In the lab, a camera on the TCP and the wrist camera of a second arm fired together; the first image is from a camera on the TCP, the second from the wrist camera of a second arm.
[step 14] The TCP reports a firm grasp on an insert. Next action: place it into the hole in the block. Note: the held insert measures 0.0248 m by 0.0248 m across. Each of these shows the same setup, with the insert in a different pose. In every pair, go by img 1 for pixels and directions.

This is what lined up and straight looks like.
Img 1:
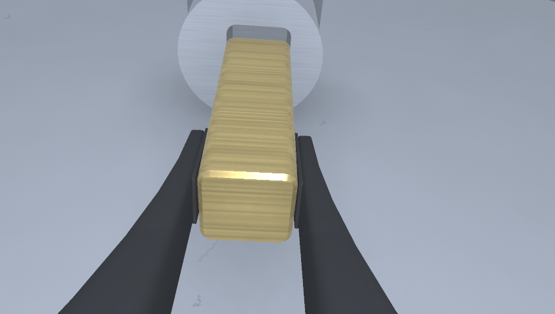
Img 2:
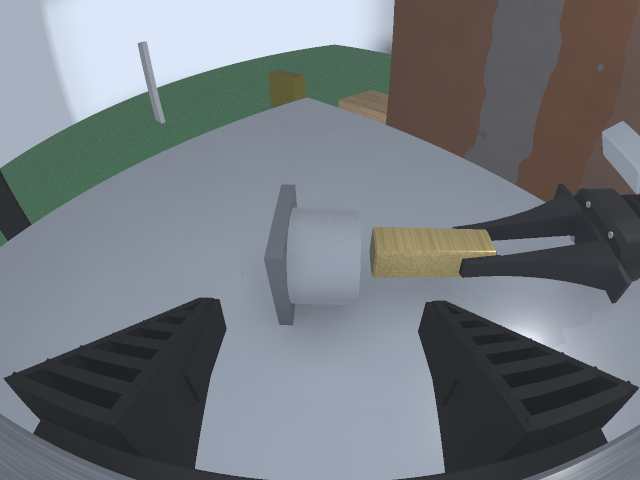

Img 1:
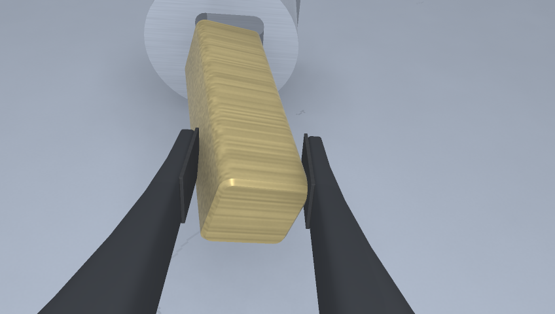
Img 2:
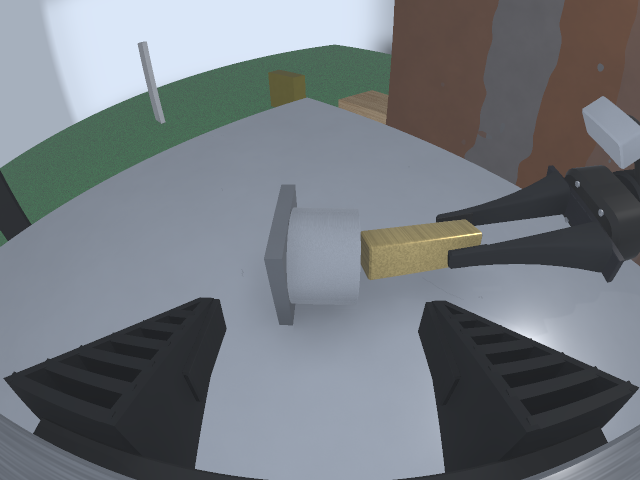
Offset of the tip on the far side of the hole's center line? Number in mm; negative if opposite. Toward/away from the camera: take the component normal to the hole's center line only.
0.8

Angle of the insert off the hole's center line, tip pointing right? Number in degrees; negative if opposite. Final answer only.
-12

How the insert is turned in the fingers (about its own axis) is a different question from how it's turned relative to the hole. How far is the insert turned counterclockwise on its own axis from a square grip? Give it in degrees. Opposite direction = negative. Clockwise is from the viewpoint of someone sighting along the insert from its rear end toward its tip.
-16
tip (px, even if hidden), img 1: [221, 52]
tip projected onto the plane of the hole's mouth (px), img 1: [222, 46]

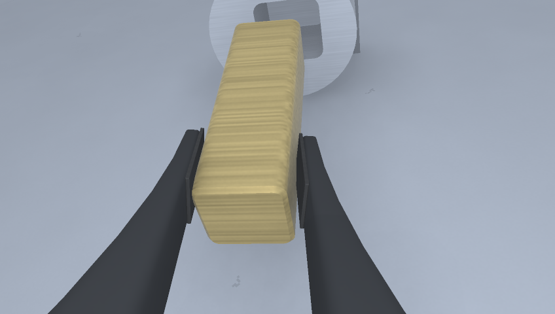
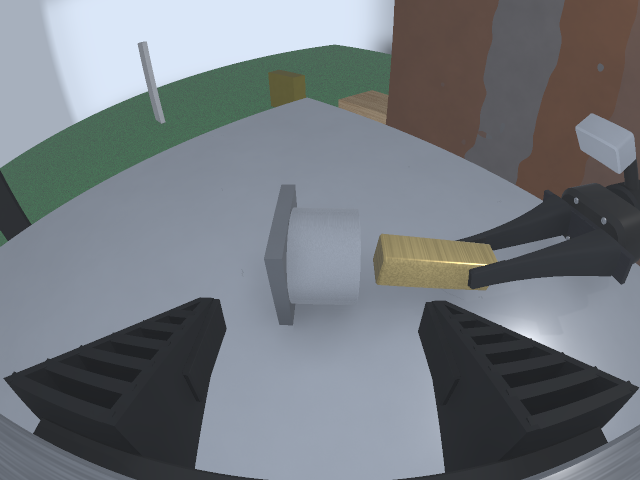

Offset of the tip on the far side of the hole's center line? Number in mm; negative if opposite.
2.0

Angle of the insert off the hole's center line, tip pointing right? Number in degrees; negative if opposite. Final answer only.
-2

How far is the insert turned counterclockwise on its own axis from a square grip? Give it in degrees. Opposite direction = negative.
11
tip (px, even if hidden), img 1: [270, 48]
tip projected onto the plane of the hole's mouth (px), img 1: [274, 33]

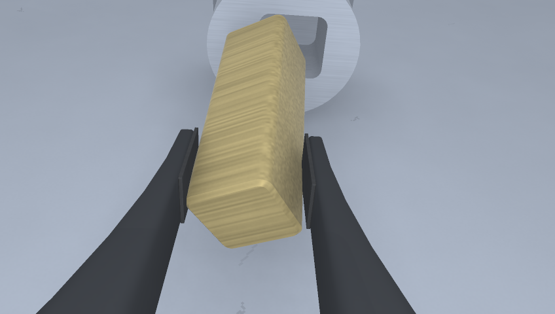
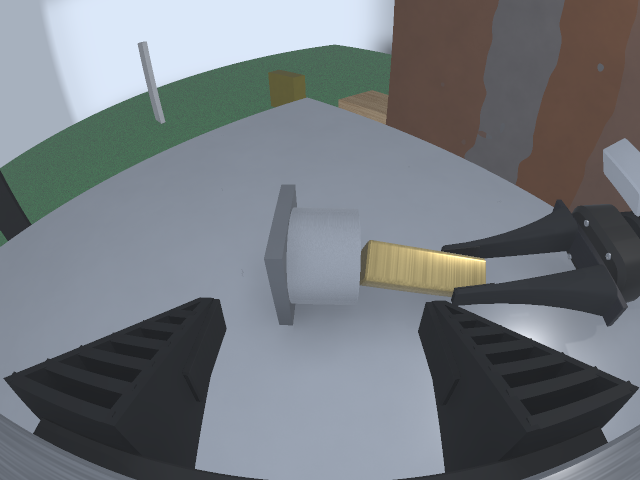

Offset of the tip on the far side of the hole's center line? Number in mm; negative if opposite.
-1.2

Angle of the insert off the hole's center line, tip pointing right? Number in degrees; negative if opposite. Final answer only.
3

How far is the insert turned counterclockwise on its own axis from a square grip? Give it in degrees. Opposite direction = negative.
28
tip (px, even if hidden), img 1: [266, 49]
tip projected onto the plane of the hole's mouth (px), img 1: [266, 45]
